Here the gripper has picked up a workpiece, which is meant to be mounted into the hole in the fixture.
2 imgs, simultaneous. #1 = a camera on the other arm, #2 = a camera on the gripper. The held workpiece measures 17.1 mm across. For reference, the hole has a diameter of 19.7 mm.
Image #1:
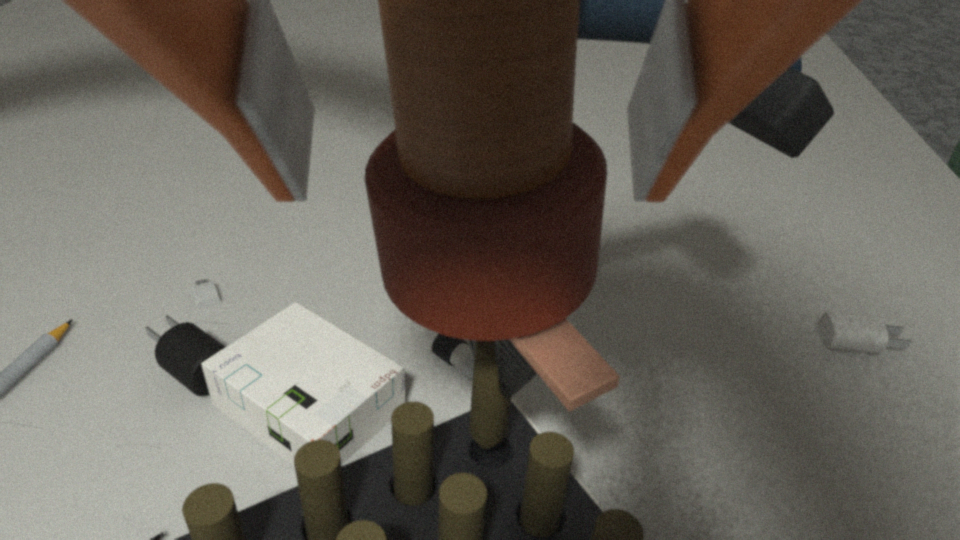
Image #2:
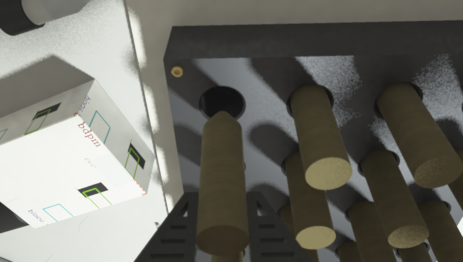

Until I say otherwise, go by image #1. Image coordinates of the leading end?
(486, 443)

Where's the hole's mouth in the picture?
(490, 447)

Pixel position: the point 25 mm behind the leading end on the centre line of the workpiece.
(490, 407)

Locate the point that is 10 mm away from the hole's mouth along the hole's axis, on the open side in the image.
(492, 433)

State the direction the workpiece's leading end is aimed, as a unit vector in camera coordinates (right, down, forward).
[-0.06, 0.78, 0.62]

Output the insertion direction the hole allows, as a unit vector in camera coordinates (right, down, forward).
[-0.05, 0.79, 0.61]

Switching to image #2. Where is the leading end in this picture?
(222, 116)

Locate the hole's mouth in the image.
(222, 105)

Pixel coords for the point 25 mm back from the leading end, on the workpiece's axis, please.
(222, 154)

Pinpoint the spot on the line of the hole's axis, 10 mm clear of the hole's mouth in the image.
(221, 119)

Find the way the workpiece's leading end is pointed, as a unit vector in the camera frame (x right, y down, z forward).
[-0.02, -0.64, 0.77]

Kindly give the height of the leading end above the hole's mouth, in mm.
5

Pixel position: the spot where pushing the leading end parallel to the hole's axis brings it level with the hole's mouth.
(222, 110)

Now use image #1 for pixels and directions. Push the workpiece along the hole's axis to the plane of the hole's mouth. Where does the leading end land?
(485, 450)

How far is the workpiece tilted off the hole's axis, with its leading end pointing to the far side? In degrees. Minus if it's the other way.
1

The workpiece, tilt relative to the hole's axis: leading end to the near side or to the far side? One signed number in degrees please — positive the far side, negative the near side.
1

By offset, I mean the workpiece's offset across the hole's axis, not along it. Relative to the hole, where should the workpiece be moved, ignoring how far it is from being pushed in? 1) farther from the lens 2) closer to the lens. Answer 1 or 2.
1

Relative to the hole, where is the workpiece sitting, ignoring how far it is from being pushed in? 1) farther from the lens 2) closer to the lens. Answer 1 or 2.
2

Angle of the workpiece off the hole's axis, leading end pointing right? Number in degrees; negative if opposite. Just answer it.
-1

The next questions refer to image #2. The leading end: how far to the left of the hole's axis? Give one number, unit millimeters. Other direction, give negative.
0
